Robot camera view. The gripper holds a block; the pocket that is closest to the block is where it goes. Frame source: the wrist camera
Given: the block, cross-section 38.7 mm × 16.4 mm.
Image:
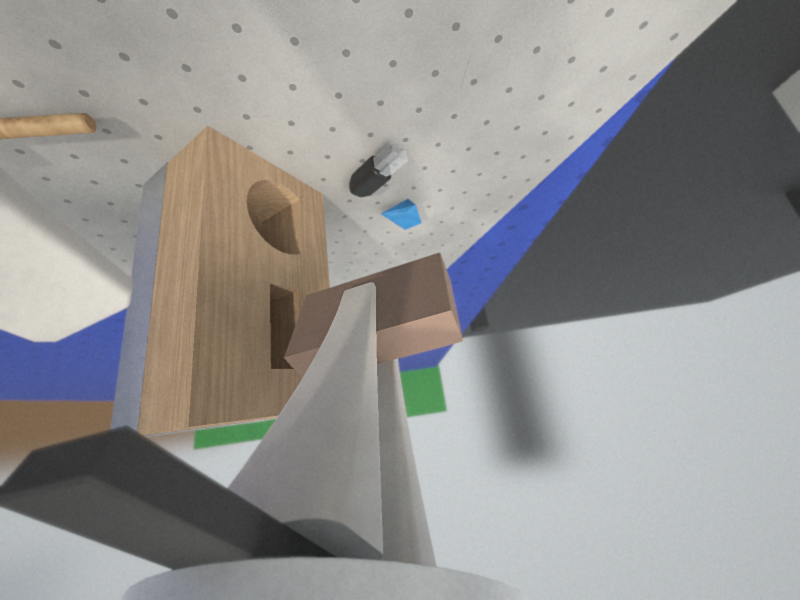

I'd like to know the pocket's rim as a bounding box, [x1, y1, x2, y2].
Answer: [269, 283, 301, 369]
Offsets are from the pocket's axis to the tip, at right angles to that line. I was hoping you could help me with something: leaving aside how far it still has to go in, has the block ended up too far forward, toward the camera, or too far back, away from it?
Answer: forward
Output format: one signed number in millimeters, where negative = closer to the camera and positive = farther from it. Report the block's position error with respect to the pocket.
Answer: -1.9
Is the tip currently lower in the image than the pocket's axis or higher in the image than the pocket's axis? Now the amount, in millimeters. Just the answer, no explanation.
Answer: 7.0 mm lower
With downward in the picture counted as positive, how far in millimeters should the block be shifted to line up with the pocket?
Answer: -7.0 mm
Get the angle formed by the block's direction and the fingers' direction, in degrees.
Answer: 90
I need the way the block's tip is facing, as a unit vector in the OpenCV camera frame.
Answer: [-0.93, 0.29, 0.21]
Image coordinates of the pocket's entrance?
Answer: [285, 326]
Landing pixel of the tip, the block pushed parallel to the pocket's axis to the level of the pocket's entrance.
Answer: [287, 341]
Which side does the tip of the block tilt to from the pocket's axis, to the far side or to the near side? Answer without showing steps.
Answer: near side
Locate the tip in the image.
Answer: [305, 335]
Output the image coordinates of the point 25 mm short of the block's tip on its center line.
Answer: [356, 321]
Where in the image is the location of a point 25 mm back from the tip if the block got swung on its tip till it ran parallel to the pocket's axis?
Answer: [347, 322]
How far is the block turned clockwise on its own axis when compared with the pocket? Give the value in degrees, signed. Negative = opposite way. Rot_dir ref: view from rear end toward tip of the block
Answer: 34
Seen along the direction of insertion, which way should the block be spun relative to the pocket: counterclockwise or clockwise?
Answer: It should be spun counterclockwise.
